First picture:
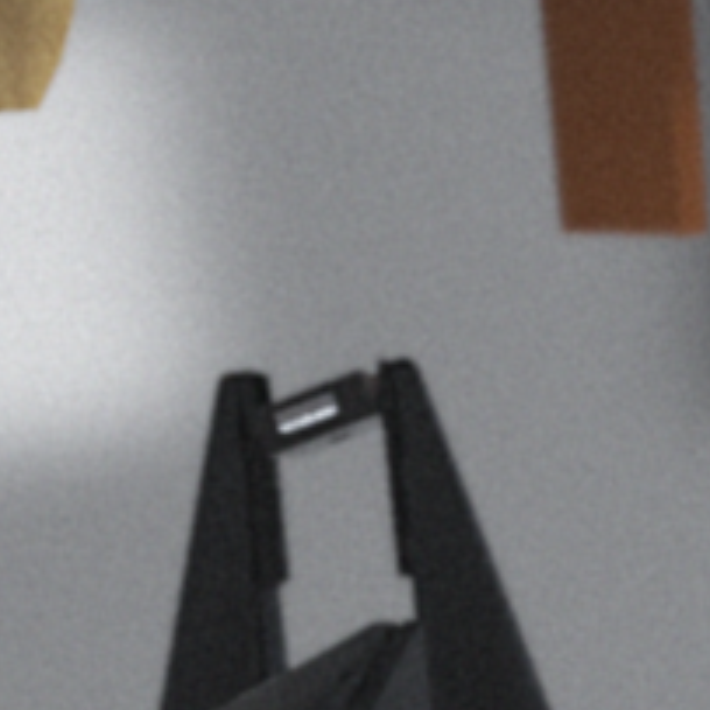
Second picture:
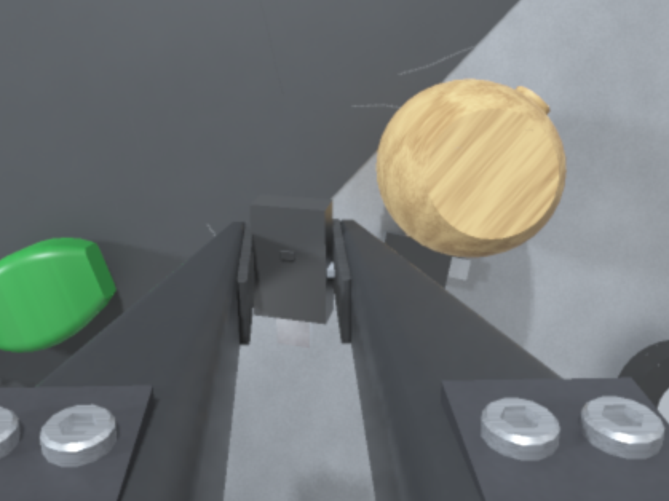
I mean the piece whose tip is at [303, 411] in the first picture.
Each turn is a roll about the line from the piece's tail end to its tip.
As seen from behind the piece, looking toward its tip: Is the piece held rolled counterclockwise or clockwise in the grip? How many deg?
clockwise, 17 degrees
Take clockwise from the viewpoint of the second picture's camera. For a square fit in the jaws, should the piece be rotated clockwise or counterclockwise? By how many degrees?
counterclockwise, 17 degrees
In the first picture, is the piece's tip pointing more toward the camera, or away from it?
toward
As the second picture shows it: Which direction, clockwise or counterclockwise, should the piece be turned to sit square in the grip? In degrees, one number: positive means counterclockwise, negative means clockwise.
+17
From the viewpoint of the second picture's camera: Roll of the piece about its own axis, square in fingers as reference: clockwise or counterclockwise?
clockwise
